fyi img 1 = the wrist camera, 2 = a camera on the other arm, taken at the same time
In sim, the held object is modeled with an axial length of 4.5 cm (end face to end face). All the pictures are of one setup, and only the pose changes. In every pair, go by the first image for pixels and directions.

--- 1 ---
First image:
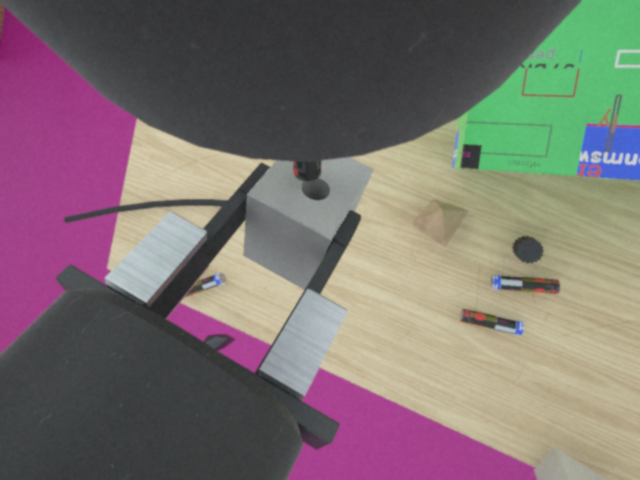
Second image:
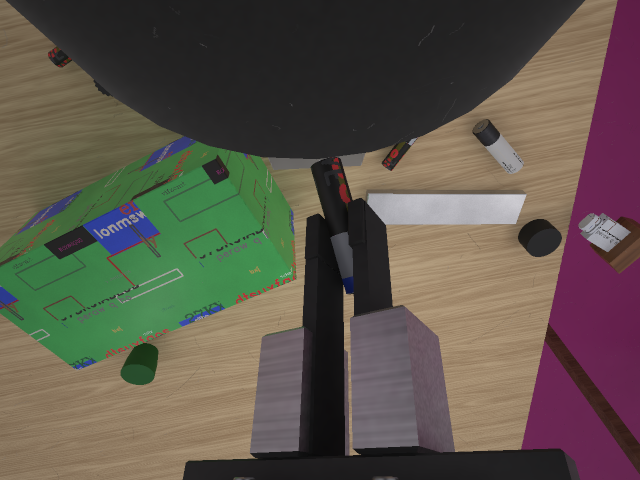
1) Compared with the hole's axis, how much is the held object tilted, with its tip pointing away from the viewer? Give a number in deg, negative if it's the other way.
-4
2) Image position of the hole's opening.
(315, 188)
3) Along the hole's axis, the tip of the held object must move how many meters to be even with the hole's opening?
0.0050 m

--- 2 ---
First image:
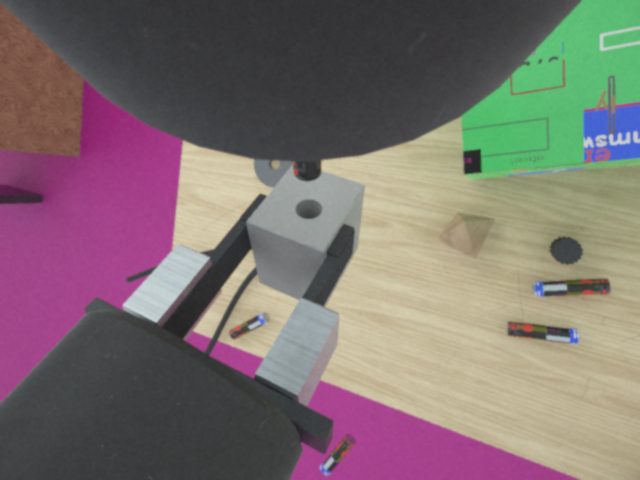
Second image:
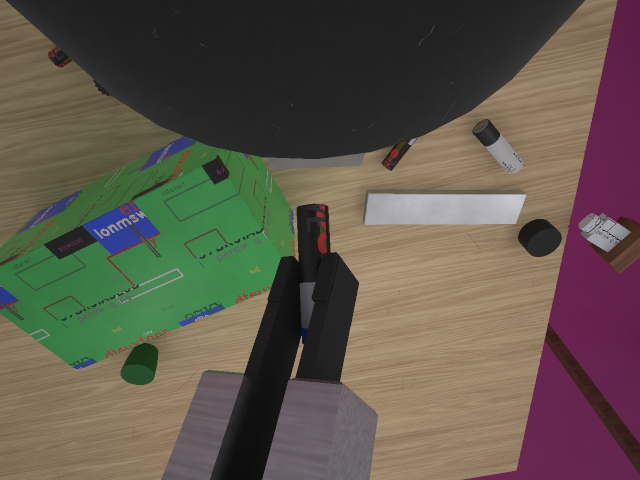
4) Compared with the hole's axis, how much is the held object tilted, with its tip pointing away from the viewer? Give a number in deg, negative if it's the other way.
0
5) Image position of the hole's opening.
(308, 208)
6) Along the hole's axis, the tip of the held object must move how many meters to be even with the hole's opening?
0.0198 m

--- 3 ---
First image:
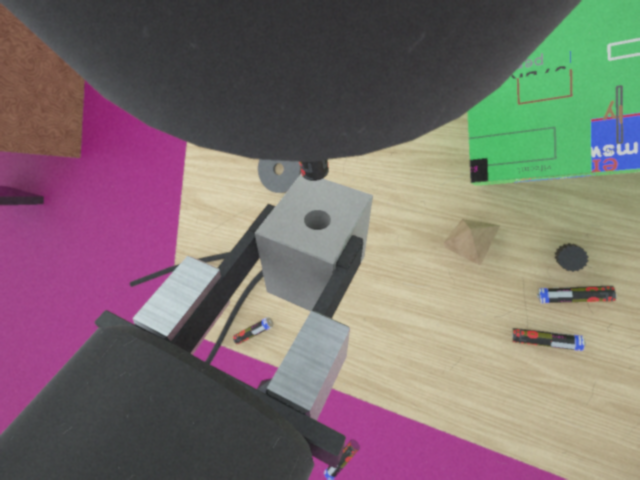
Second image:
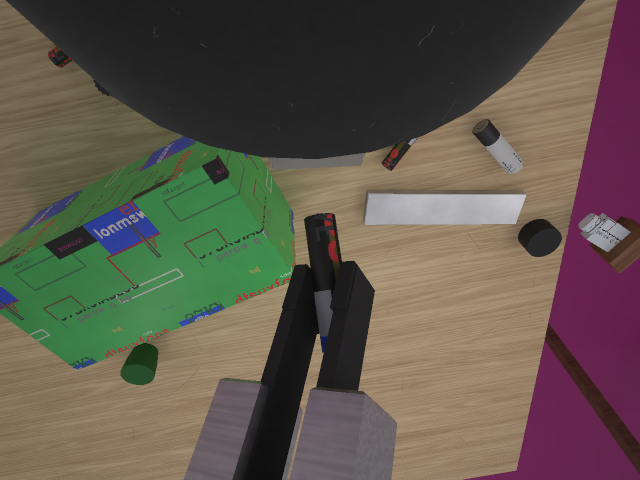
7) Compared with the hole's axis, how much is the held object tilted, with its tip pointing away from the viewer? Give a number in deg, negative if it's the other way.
0
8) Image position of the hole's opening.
(317, 219)
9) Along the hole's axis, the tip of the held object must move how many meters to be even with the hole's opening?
0.0227 m

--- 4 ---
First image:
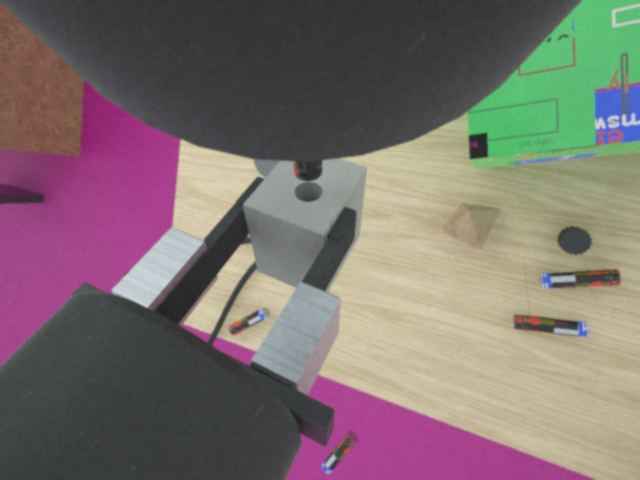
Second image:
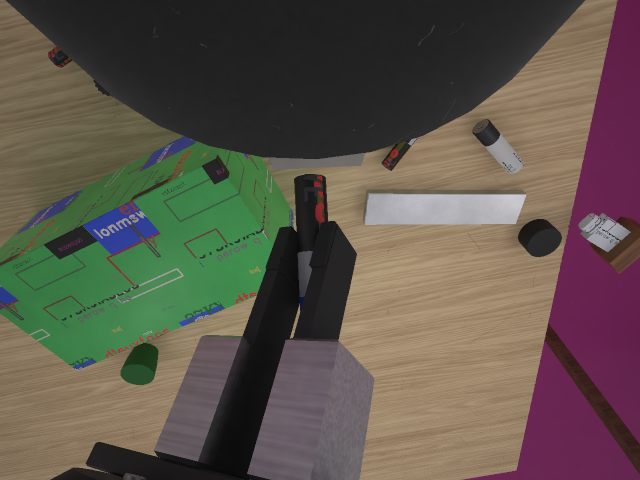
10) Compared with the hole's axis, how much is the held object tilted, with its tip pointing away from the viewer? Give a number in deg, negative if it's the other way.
0
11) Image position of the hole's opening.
(308, 191)
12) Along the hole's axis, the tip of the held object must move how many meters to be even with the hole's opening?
0.0101 m

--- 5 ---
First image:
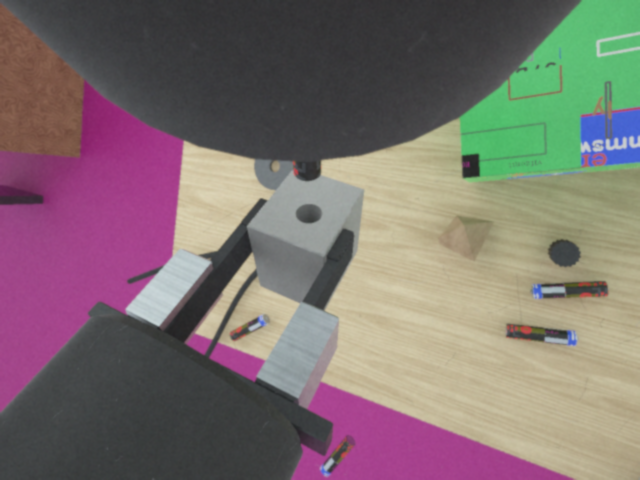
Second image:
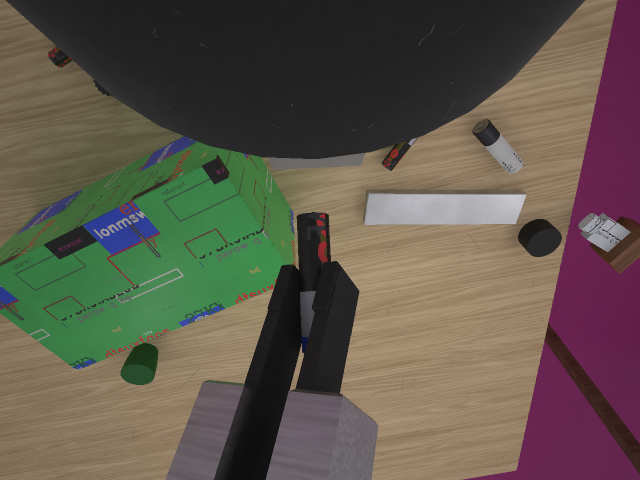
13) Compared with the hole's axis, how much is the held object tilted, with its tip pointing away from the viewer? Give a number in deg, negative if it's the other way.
0
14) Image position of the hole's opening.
(309, 213)
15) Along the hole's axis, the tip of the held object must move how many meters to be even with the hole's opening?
0.0225 m

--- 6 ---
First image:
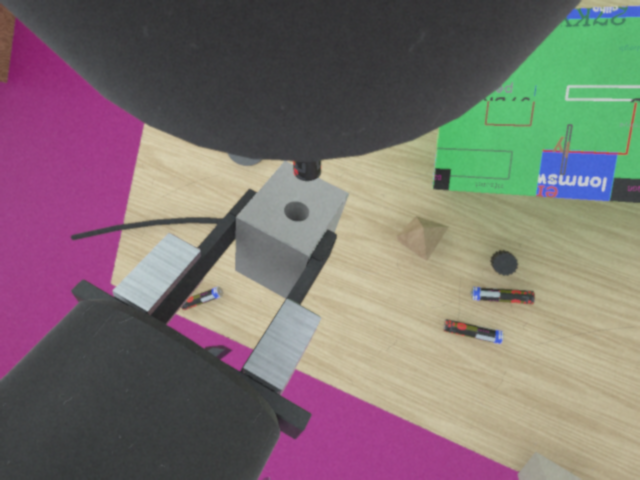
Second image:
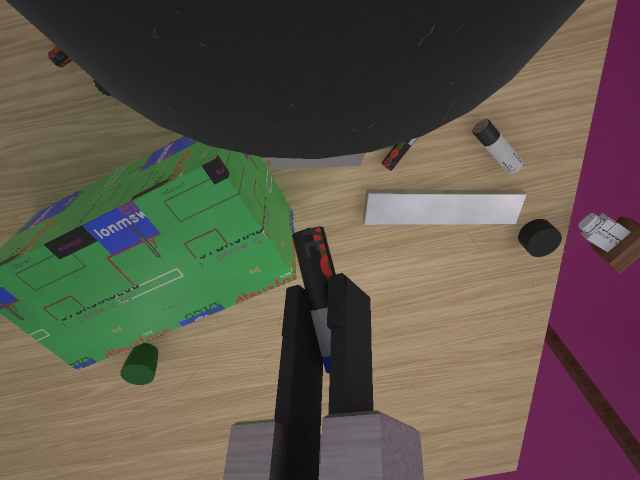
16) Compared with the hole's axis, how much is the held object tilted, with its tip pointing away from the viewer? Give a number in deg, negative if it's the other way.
-3
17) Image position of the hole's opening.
(296, 211)
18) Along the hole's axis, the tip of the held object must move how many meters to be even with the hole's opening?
0.0280 m
